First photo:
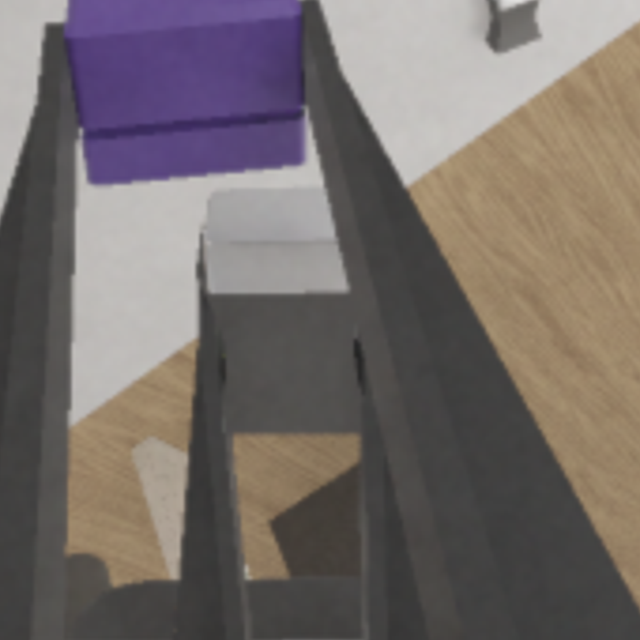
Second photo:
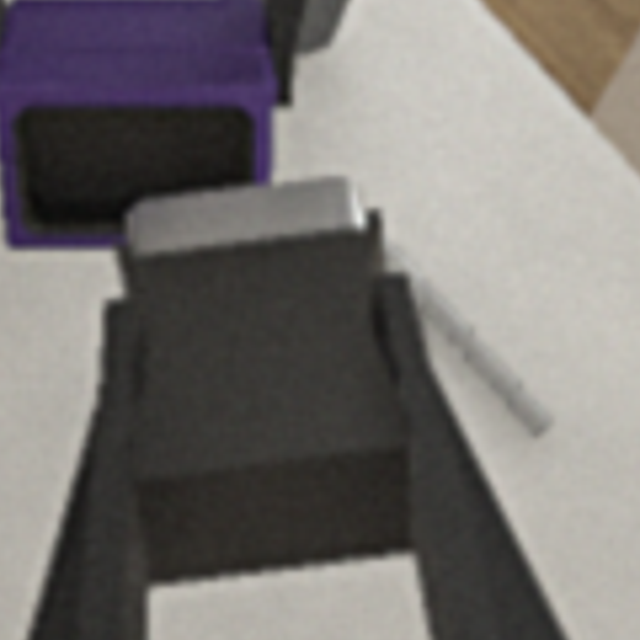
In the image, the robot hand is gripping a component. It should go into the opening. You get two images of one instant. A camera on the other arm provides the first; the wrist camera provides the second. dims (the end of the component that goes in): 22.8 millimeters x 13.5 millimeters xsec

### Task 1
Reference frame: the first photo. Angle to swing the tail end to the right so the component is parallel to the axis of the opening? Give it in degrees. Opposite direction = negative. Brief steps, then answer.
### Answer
Leading end at (281, 213)
30 mm back along its center line: (291, 362)
If it were straight, that would be at (289, 365)
The difference has a component of 2.4 px to the right
At about 6.23 px/mm, that's 2.4 / 6.23 = 0.4 mm
Its tail end leans asin(0.4 / 30) = 1° that way, so its leading end points to the left
So: -1

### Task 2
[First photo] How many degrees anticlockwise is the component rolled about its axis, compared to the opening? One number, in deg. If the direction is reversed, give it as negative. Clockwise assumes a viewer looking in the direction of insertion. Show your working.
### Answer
Across its leading end, its midline runs from (208, 215) to (355, 211)
Matched to the opening, that would run from (208, 221) to (354, 205)
So it's rolled about 8° anticlockwise
So: 8
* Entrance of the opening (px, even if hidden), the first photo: (194, 138)
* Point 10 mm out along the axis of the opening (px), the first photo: (200, 197)
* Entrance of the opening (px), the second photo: (135, 172)
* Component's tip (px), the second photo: (250, 241)
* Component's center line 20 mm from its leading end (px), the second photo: (263, 366)
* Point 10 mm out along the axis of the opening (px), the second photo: (134, 222)
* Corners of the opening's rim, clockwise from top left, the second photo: (19, 112), (247, 111), (244, 228), (29, 230)
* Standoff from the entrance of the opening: 14.1 mm
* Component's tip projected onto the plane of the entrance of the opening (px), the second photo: (244, 170)
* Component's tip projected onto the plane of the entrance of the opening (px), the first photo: (276, 131)
